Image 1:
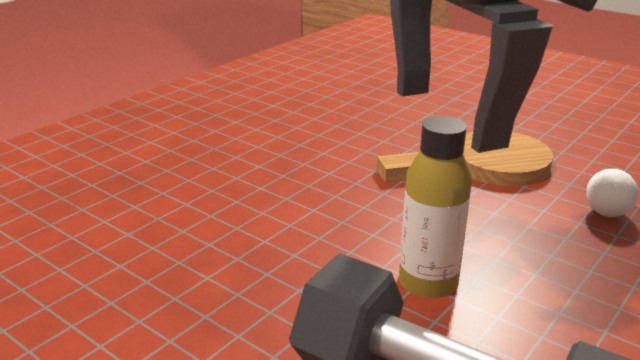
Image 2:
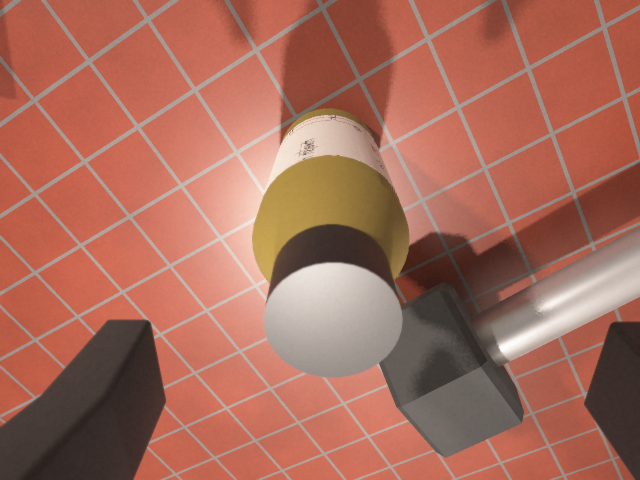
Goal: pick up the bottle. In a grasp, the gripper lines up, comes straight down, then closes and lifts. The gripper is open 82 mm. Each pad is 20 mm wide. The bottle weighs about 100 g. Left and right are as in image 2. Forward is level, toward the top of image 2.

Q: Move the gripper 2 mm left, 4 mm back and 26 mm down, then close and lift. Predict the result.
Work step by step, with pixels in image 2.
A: Open fingertips: (189, 305) and (528, 307)
Their height above the table: 103 mm
Way in: clear.
The fingers overlap it by 18 mm from their tips.
Width at the pads: 28 mm
Once gripped, the pads press on it head-on.
Weight: about 100 g
Center of mass: (329, 202), 7 mm horizontally from the middle of where it's gripped
The pads can hold that.
Answer: It's held firmly, and lifts cleanly.

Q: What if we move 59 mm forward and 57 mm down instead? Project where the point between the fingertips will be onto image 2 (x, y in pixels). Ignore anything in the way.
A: (365, 16)

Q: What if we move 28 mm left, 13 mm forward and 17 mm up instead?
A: (197, 373)
